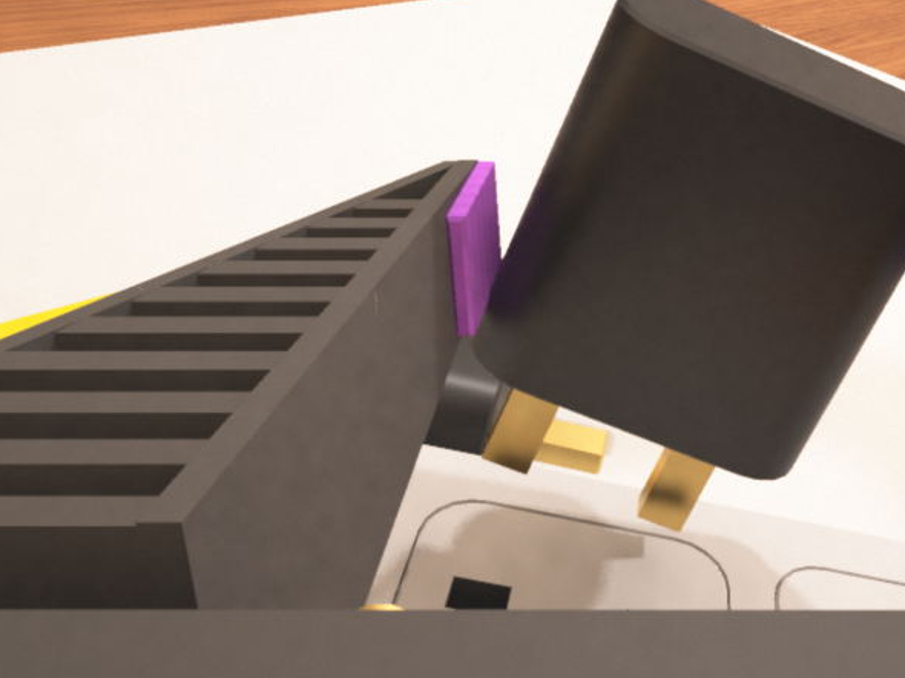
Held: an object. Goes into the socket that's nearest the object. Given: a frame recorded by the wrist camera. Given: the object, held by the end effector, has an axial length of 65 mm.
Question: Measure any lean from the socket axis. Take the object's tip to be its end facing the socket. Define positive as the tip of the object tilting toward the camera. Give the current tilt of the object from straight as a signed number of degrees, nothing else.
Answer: 2
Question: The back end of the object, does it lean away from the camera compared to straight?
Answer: Yes
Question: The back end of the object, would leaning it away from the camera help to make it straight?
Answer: No
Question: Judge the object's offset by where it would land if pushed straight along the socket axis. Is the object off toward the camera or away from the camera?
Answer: away from the camera
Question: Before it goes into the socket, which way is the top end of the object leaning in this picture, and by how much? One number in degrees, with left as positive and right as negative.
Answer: -11°
